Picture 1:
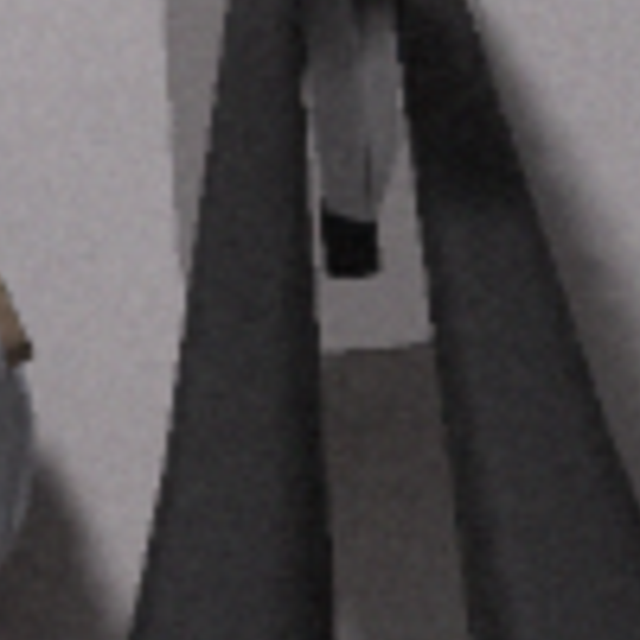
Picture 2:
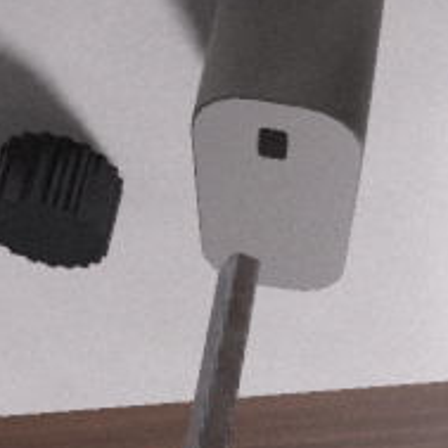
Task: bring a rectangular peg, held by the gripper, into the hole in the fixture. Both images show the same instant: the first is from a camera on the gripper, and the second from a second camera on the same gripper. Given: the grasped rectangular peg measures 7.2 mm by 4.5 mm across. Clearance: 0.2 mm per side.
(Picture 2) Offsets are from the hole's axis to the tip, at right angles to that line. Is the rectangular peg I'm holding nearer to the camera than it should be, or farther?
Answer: It's nearer than it should be.
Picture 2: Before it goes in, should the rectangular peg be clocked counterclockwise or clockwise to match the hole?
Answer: counterclockwise
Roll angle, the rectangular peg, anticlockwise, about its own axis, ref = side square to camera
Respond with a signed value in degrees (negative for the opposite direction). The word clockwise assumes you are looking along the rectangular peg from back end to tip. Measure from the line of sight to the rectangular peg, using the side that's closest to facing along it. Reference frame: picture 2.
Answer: -17
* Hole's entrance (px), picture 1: x=349, y=235
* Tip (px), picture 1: x=361, y=174
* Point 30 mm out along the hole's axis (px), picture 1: x=337, y=133
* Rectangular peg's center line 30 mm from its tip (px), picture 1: x=349, y=51
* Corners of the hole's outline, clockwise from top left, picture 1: x=317, y=194, x=374, y=190, x=382, y=276, x=324, y=280
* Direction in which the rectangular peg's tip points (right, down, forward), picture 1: [0.13, 0.41, 0.90]
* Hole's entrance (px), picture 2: x=272, y=144
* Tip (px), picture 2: x=240, y=264
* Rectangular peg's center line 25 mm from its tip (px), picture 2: x=211, y=417
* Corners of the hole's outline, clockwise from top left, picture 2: x=257, y=126, x=288, y=131, x=286, y=160, x=257, y=156
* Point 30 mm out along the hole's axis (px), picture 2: x=243, y=305
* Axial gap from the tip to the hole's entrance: 24 mm
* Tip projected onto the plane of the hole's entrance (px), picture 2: x=263, y=136
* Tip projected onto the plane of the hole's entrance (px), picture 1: x=368, y=252
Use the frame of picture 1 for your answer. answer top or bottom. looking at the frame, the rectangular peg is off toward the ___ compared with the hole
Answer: bottom
